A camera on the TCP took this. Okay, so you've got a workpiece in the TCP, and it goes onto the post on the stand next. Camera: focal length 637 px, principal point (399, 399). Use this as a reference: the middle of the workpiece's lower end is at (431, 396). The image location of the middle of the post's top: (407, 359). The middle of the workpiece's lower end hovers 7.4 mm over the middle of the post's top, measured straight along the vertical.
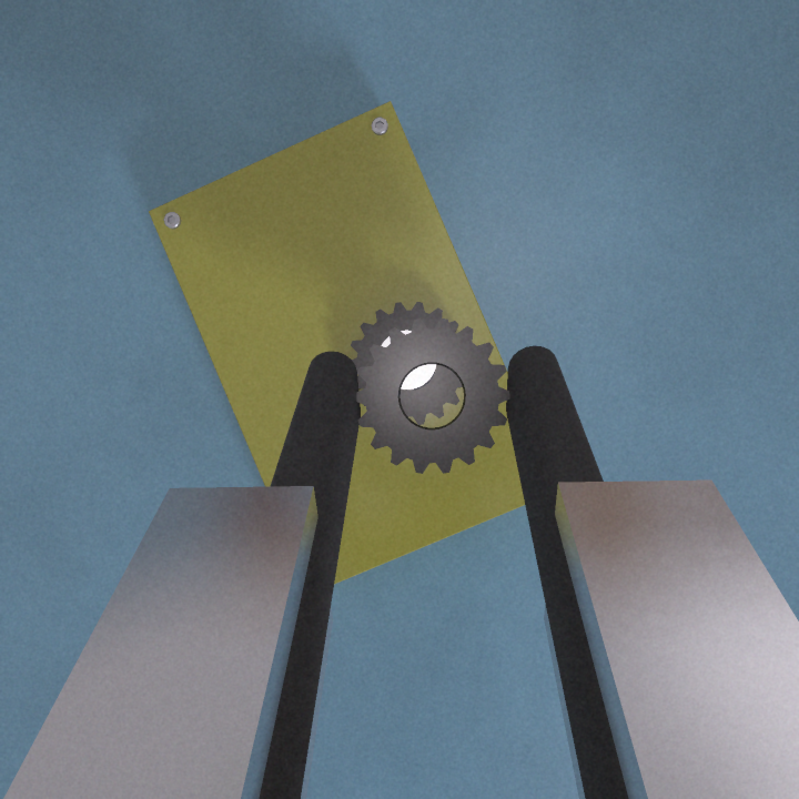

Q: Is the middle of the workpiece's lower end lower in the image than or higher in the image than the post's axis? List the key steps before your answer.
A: Leading end at (431, 396), post at (407, 359)
Gap along the axis ≈ 7.4 mm
Pushed straight on, it lands at (431, 395)
Its miss has a component of 36.1 px toward the bottom of the picture
Scale that way ≈ 4.35 px/mm
Offset = 36.1 / 4.35 = 8.3 mm
So: Lower
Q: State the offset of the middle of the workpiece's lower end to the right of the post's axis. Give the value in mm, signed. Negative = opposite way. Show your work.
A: Leading end at (431, 396), post at (407, 359)
Gap along the axis ≈ 7.4 mm
Pushed straight on, it lands at (431, 395)
Its miss has a component of 24.9 px right
Scale that way ≈ 4.35 px/mm
Offset = 24.9 / 4.35 = 5.7 mm
So: 5.7
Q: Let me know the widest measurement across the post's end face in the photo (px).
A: 59 px
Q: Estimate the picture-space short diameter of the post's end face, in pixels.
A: 58 px
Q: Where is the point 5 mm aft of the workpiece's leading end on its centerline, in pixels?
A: (431, 396)
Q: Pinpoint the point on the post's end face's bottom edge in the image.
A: (407, 389)
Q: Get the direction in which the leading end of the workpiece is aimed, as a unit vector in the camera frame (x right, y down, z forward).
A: [0.05, -0.01, 1.00]
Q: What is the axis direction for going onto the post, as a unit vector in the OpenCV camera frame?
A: [0.05, -0.01, 1.00]
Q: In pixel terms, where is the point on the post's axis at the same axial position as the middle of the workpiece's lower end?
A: (405, 358)
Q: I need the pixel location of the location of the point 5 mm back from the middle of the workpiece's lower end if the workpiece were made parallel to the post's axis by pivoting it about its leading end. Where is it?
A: (431, 396)
